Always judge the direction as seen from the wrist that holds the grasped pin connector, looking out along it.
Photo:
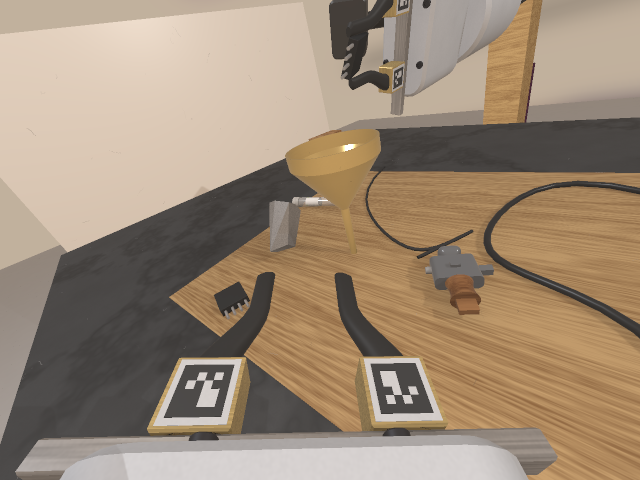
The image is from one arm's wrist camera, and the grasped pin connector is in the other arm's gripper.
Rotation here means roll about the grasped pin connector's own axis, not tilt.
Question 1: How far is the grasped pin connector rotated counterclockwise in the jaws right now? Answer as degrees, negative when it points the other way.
+18.3
